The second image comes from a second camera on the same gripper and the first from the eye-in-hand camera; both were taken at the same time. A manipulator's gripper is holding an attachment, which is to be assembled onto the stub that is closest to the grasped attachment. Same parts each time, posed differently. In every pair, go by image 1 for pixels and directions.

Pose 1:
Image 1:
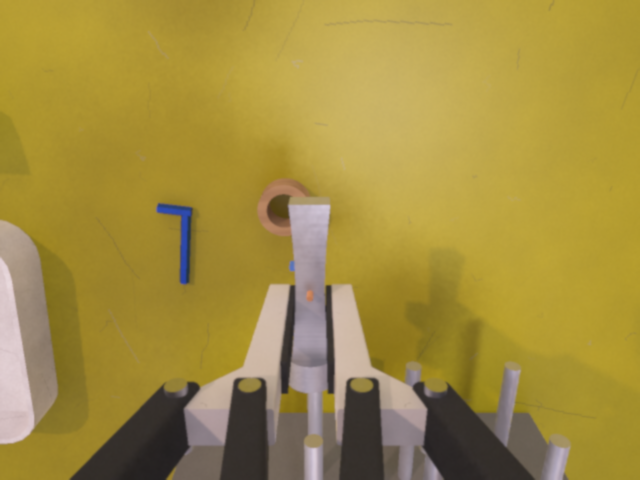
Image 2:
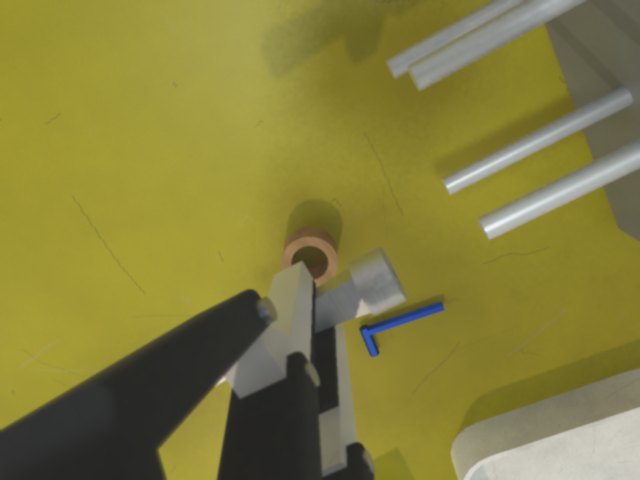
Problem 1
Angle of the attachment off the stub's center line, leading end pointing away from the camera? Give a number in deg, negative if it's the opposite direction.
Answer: 0
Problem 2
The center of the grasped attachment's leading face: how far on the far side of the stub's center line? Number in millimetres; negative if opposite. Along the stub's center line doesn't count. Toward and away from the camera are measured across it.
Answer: 1.0
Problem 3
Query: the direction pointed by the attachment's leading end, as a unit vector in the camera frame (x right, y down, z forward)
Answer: [0.00, 0.93, 0.36]
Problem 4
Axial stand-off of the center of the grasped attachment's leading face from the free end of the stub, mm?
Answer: 25.1 mm

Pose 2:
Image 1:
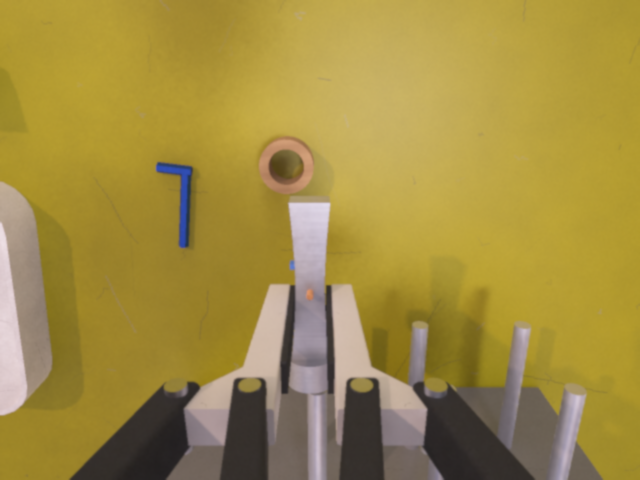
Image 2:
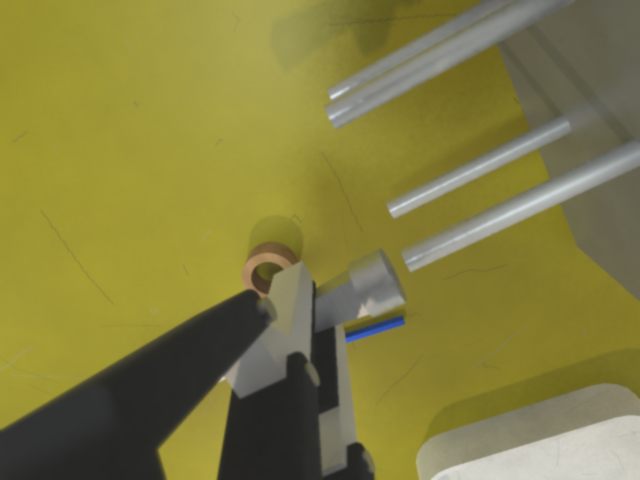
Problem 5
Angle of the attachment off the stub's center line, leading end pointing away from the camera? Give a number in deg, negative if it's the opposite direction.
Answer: 0
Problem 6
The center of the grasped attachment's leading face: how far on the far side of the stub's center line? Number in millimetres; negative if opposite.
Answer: -0.2
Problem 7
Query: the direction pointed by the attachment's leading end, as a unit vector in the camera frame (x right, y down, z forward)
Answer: [0.00, 0.95, 0.33]
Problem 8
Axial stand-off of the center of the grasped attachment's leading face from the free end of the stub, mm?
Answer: 4.3 mm

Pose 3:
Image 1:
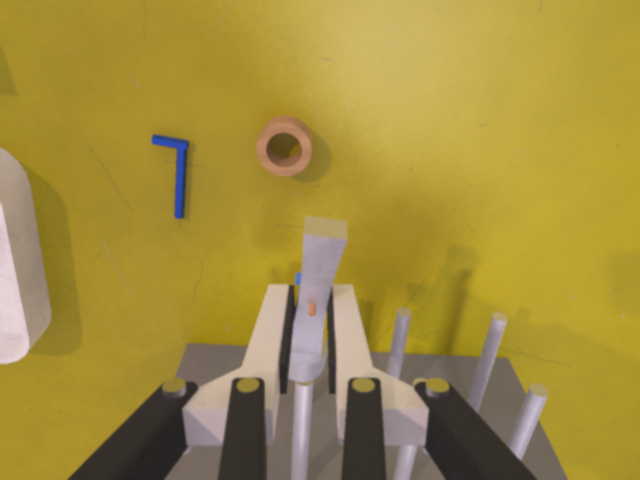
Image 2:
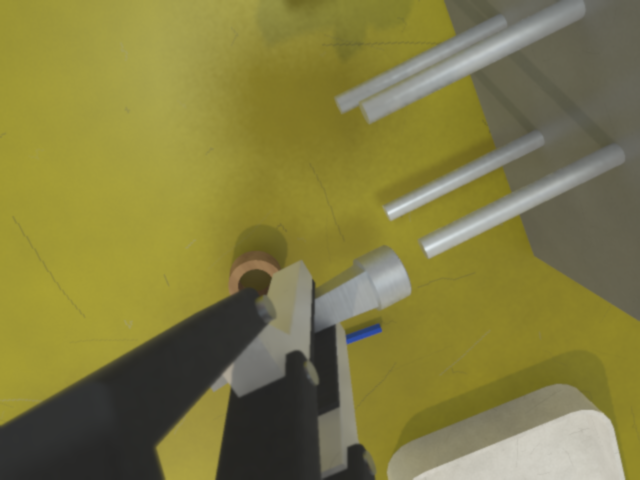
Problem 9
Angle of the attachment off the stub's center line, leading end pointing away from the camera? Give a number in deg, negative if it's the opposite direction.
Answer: 11
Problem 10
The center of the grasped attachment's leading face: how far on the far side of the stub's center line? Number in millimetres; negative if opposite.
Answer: -1.3
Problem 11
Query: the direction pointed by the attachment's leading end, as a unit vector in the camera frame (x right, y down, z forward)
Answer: [-0.13, 0.76, 0.64]
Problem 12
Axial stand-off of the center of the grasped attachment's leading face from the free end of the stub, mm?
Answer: 9.4 mm
